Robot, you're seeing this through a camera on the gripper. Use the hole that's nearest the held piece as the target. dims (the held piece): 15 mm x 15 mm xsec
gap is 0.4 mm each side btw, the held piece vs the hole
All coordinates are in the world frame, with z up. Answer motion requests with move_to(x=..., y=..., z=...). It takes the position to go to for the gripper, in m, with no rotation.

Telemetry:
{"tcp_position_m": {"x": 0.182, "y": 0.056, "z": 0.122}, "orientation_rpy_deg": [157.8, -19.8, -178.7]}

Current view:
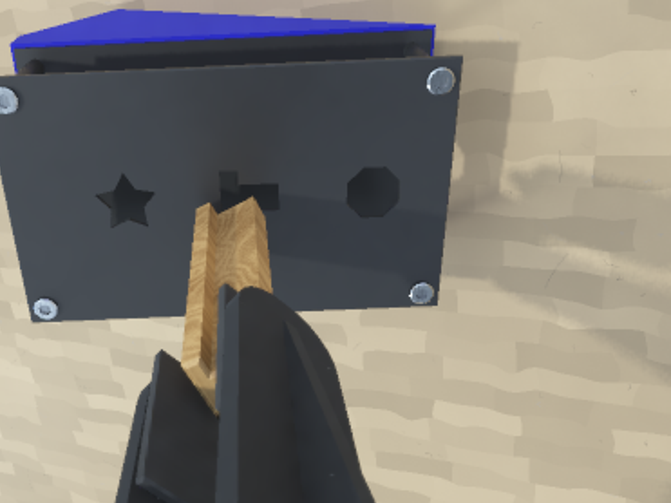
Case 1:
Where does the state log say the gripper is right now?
{"x": 0.182, "y": 0.056, "z": 0.122}
